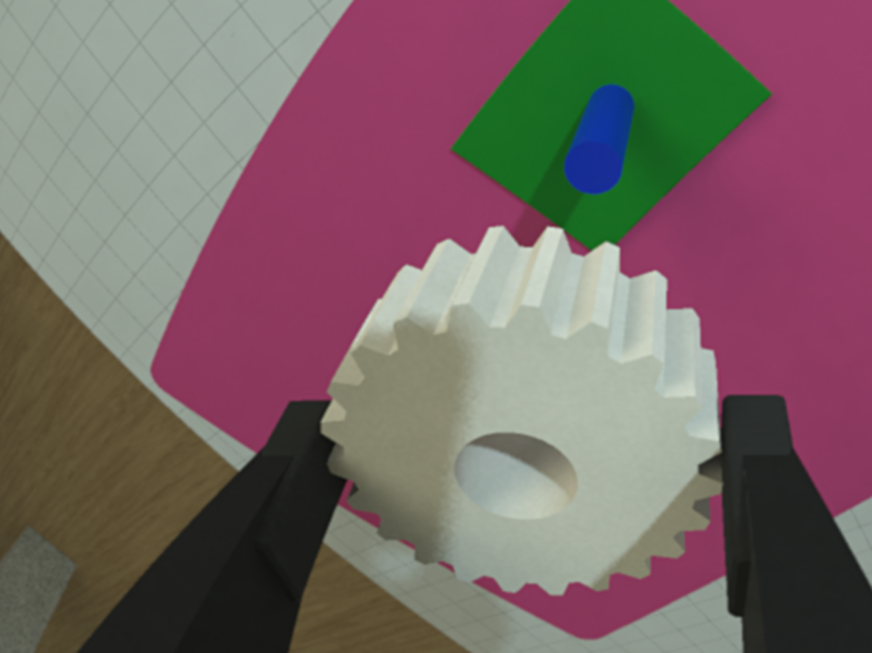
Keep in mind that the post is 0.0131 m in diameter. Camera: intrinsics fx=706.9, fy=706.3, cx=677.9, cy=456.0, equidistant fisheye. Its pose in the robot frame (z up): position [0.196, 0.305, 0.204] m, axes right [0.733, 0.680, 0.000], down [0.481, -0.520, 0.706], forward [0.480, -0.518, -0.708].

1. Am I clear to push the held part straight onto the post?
Yes. It's lined up and straight, so slide it straight on.
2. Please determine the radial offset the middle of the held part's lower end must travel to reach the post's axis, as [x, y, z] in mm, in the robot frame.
[-0.1, 0.0, 0.0]
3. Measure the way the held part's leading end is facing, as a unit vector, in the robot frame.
[0.00, 0.00, -1.00]
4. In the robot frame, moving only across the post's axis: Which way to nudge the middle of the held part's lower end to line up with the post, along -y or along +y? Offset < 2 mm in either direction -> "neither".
neither
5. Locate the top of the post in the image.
(593, 168)
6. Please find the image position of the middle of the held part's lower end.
(536, 388)
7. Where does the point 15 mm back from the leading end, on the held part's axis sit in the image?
(517, 468)
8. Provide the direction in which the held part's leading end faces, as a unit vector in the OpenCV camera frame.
[0.00, -0.70, 0.71]
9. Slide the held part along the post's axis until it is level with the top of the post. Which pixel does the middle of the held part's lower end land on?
(593, 168)
